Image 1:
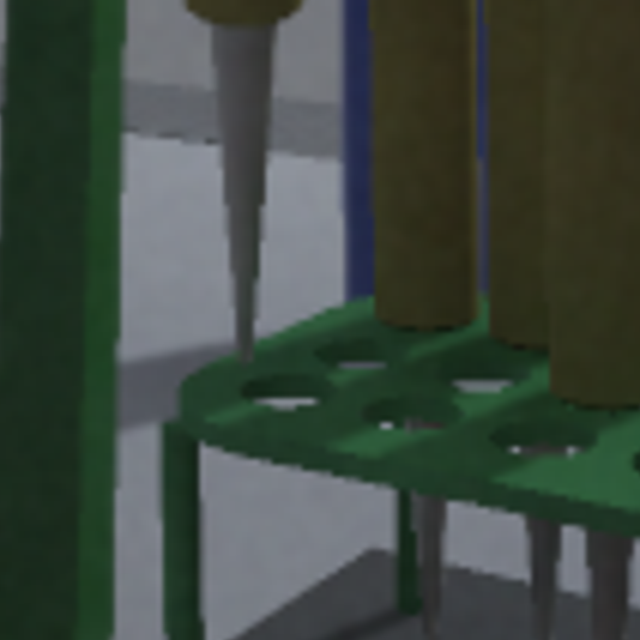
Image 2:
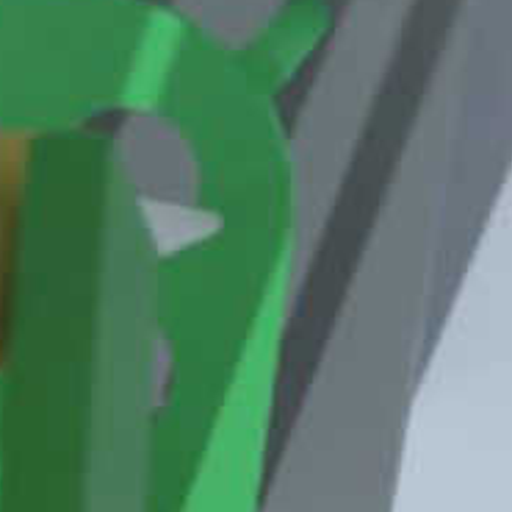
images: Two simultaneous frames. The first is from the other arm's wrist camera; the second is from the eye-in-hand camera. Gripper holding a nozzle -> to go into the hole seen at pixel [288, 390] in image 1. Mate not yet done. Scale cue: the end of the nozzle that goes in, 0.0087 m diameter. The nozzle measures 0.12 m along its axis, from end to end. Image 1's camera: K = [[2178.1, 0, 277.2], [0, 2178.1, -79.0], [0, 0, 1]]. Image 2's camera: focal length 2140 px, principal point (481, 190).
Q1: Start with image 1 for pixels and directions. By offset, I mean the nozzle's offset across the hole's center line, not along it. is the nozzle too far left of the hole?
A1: yes

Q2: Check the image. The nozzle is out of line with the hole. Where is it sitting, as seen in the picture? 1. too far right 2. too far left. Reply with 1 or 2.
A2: 2

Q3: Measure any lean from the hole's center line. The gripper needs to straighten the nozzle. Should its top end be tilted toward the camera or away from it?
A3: away

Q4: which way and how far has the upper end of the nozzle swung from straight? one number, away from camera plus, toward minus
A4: -11.6°

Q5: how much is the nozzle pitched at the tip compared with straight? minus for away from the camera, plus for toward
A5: -11.6°

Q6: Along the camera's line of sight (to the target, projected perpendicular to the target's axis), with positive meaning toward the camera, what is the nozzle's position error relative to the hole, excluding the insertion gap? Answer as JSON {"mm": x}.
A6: {"mm": -6}

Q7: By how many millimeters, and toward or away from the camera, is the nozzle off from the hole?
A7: 6 mm away from the camera.
